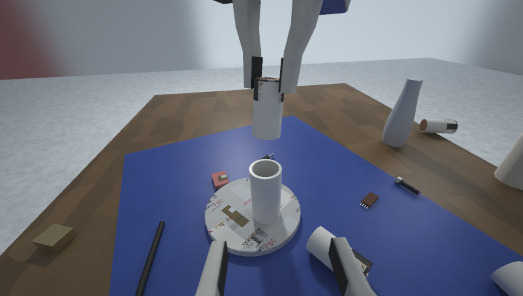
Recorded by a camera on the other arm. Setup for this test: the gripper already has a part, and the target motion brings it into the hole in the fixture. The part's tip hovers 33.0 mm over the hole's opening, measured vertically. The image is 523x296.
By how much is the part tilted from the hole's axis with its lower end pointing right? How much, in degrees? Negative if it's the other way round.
-4.4
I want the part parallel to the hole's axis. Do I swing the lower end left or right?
Right
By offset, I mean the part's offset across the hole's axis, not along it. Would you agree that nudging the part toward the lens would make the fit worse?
No
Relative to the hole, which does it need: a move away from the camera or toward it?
toward
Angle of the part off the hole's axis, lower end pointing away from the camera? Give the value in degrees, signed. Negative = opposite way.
-9.6
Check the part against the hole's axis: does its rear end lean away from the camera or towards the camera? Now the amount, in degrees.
9.6 degrees away
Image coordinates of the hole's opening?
[265, 168]
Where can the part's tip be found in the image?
[266, 135]
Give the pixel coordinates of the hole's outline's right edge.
[279, 168]
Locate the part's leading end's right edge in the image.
[280, 136]
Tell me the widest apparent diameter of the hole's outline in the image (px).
27
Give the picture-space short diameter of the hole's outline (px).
17
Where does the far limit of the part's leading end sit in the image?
[265, 131]
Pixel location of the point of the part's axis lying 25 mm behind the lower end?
[267, 108]
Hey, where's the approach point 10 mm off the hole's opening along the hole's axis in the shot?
[265, 159]
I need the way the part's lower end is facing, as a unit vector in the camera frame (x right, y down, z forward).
[-0.05, 0.92, 0.38]
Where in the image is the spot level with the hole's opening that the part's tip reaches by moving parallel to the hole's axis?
[266, 164]
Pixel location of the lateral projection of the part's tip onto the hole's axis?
[264, 138]
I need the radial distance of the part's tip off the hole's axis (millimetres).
7
